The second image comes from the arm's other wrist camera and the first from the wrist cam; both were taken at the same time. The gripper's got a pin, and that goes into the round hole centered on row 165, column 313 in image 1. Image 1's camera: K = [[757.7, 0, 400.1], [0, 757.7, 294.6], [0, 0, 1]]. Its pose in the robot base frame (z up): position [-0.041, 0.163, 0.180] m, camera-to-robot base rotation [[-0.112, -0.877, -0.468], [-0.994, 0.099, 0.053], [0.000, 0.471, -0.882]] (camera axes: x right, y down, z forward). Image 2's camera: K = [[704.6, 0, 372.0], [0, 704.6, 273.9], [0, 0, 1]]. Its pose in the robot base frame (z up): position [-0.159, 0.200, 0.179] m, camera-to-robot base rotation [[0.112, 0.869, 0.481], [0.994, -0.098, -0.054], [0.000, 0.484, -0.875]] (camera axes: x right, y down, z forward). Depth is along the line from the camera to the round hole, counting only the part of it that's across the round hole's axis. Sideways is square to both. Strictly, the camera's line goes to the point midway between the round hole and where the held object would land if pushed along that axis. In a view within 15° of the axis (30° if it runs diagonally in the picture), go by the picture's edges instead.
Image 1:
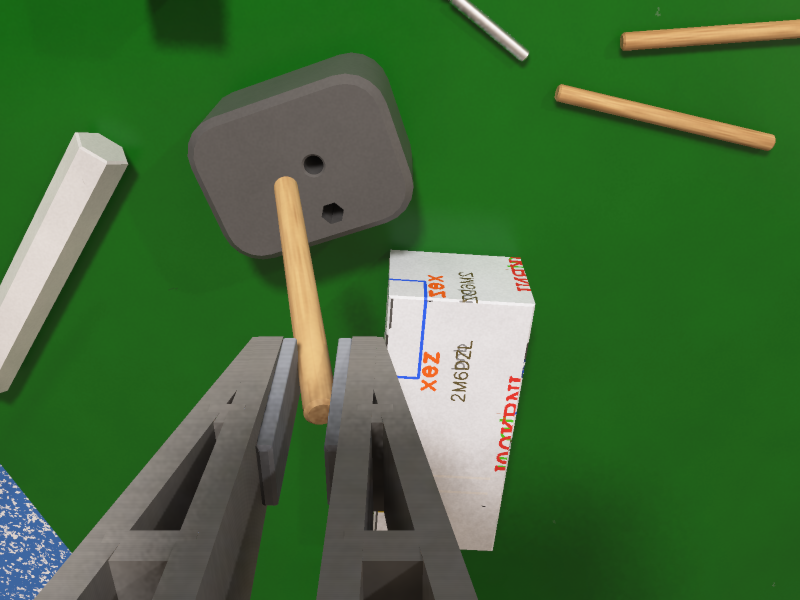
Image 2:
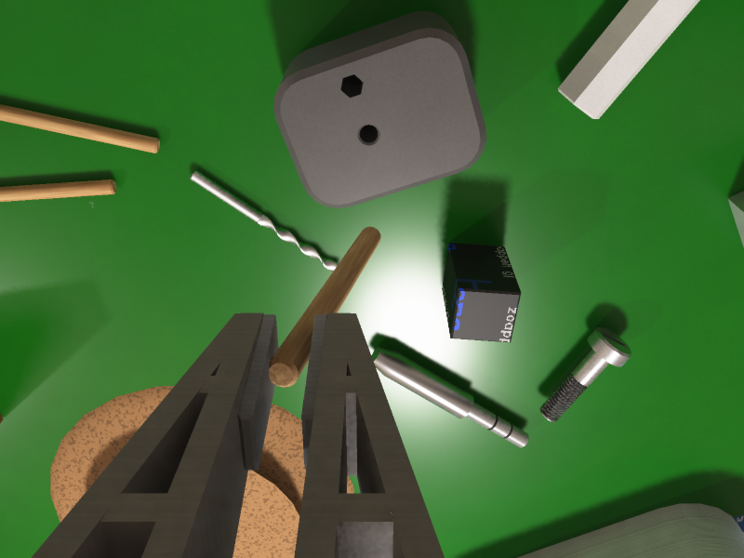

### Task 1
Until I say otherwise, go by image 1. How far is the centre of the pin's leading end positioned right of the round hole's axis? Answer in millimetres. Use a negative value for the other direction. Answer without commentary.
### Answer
-4
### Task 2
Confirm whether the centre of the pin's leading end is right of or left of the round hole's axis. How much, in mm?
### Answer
Left, 4 mm
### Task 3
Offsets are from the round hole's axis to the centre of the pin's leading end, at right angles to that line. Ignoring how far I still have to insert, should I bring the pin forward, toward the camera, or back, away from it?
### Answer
I should bring it back.
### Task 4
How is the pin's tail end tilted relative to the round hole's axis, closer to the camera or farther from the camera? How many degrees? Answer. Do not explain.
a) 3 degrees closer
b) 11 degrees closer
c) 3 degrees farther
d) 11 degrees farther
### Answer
c
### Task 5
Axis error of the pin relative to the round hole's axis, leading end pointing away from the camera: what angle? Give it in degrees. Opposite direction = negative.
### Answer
-3
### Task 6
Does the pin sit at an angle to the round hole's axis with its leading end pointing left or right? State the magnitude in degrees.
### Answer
Left, 13 degrees
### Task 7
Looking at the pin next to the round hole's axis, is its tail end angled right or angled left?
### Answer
Right
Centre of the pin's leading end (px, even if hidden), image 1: (285, 185)
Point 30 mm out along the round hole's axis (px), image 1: (299, 209)
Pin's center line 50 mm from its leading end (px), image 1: (310, 343)
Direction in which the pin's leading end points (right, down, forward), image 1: [-0.19, -0.58, 0.79]
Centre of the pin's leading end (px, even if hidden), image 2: (371, 235)
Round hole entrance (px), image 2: (368, 134)
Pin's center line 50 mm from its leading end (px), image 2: (310, 329)
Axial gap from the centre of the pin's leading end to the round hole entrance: 43 mm
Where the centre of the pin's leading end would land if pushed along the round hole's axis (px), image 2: (371, 169)
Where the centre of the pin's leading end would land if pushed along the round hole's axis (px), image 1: (308, 127)
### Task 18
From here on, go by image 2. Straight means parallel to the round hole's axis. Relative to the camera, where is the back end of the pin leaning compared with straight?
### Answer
Toward the camera
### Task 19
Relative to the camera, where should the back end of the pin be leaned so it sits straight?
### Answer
Away from the camera
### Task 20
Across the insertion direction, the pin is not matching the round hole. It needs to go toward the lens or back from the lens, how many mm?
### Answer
Toward the lens, 10 mm.
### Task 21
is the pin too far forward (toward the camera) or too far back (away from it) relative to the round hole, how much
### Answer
too far back, 10 mm
